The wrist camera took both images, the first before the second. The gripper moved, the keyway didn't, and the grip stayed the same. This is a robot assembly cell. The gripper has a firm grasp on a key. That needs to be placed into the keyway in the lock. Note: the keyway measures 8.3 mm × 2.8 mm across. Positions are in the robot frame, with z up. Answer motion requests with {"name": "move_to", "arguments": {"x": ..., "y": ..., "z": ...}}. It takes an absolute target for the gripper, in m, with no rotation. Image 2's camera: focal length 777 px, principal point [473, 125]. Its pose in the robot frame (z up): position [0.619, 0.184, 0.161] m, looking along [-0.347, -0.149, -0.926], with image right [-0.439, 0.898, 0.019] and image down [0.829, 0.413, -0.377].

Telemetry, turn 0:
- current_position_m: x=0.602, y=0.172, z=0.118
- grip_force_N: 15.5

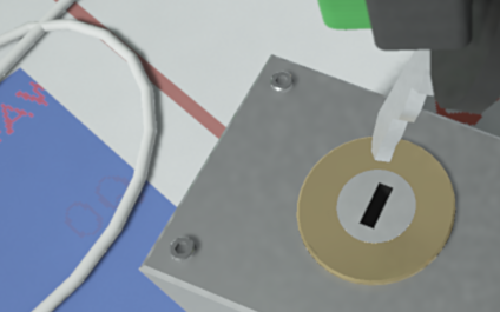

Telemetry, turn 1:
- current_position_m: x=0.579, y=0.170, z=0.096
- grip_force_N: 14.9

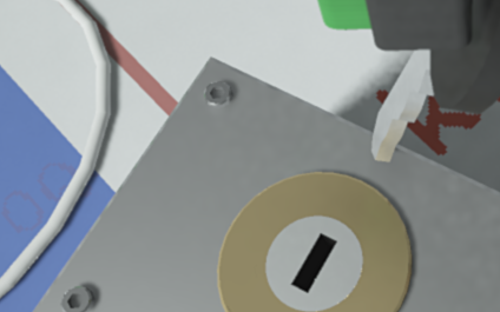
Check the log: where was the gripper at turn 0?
x=0.602, y=0.172, z=0.118
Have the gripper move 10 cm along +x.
{"name": "move_to", "arguments": {"x": 0.679, "y": 0.170, "z": 0.096}}
